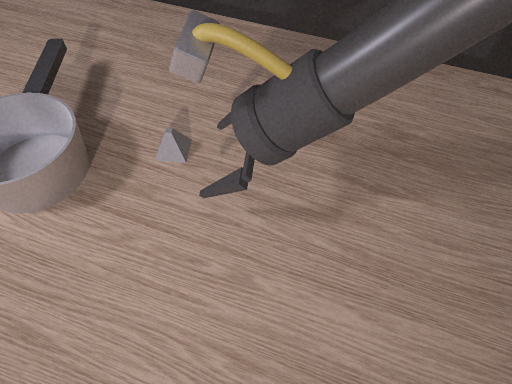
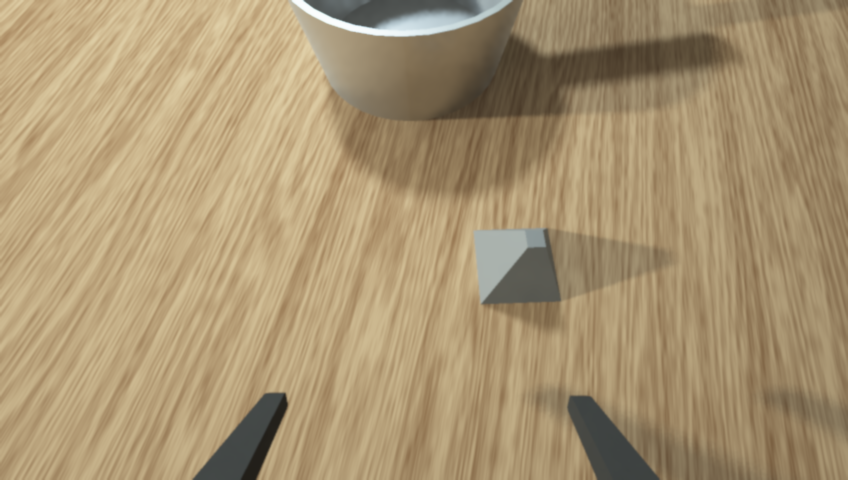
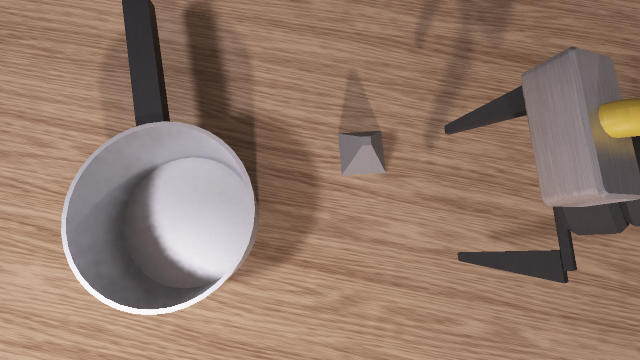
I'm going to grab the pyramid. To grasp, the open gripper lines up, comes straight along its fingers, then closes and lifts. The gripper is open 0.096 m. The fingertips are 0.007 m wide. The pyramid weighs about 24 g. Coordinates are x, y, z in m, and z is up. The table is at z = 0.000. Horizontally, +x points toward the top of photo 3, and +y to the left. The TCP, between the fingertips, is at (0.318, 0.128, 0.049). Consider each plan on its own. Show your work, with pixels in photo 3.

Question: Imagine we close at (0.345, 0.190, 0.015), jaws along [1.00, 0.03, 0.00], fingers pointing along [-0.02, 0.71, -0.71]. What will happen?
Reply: Open fingertips: (364, 118) and (370, 221)
Their height above the table: 0.015 m
Way in: clear.
The fingers overlap it by 0.012 m from their tips.
Width at the pads: 0.029 m
Once gripped, the pads press on it about 25° from head-on.
Weight: about 24 g
Center of mass: (362, 149)
The pads can hold that.
Answer: It's held firmly, and lifts cleanly.

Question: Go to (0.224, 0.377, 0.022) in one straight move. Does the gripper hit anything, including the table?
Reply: Path of the gripper's tip: (452, 191) to (146, 308)
Height above the table: 0.049 m to 0.022 m
After 0.169 m, a finger hits the pan at (255, 207).
Answer: Yes.

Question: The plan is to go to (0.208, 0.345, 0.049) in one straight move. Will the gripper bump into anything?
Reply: Path of the gripper's tip: (452, 191) to (169, 336)
Height above the table: 0.049 m to 0.049 m
After 0.173 m, a finger hits the pan at (253, 220).
Answer: Yes.

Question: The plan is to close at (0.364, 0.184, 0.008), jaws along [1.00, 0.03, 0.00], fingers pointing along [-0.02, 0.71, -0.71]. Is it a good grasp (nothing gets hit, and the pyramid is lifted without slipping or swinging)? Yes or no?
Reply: Open fingertips: (370, 102) and (376, 200)
Their height above the table: 0.008 m
Way in: clear.
The fingers overlap it by 0.009 m from their tips.
Width at the pads: 0.035 m
Once gripped, the pads press on it about 25° from head-on.
Weight: about 24 g
Center of mass: (362, 149)
The pads can hold that.
Answer: Yes

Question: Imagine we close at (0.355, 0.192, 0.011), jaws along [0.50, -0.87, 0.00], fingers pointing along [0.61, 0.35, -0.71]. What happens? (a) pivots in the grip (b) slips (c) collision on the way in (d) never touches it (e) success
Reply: Open fingertips: (320, 184) and (408, 134)
Their height above the table: 0.011 m
Way in: clear.
The fingers overlap it by 0.012 m from their tips.
They meet a corner or a slope.
That's too steep for friction to hold.
Answer: b
